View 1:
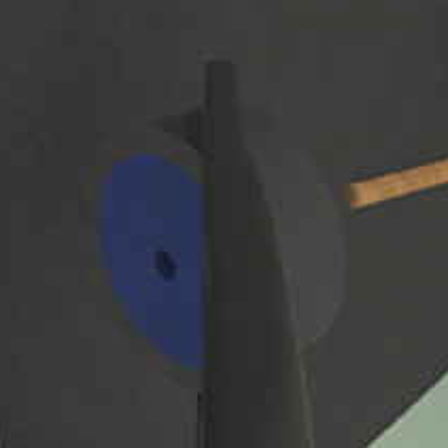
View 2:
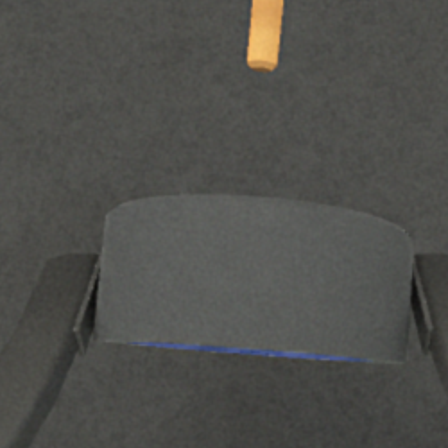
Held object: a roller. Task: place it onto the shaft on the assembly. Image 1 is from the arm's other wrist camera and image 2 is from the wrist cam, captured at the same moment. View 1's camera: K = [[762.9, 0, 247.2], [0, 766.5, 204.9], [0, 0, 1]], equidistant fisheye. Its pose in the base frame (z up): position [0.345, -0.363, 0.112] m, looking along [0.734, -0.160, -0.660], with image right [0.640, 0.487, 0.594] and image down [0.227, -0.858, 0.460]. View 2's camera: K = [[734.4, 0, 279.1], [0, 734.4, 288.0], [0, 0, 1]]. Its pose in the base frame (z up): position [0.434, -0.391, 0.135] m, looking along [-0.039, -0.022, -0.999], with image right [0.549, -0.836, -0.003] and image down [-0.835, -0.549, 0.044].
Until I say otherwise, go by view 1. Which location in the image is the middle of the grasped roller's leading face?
(245, 229)
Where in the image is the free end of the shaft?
(349, 197)
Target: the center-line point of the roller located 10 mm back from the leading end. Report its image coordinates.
(199, 250)
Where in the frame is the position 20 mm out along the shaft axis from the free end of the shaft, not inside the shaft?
(259, 221)
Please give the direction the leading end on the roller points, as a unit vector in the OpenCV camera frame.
[0.70, -0.29, 0.66]
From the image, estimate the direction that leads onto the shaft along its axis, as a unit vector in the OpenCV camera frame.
[0.79, -0.20, 0.57]
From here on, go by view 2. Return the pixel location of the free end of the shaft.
(261, 69)
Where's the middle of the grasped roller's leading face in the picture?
(260, 230)
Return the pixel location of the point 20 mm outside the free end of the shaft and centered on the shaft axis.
(247, 218)
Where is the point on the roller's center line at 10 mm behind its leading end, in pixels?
(254, 302)
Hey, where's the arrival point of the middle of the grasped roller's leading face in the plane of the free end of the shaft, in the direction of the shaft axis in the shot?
(275, 73)
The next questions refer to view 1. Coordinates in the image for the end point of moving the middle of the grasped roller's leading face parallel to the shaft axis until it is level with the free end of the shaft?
(342, 202)
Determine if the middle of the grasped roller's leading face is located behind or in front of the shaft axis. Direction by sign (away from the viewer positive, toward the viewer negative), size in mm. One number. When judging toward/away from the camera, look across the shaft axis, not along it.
+2.3
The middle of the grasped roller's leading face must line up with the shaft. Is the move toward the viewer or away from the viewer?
Toward
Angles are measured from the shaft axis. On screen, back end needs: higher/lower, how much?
Higher, 6°
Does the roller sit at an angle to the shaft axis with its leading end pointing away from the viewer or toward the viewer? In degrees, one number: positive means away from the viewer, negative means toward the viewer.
+6
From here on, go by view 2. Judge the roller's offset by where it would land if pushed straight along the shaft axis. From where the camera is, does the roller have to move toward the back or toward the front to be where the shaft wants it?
front
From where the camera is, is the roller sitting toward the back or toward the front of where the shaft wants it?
back
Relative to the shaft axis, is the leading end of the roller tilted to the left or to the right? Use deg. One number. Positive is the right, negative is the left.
-1
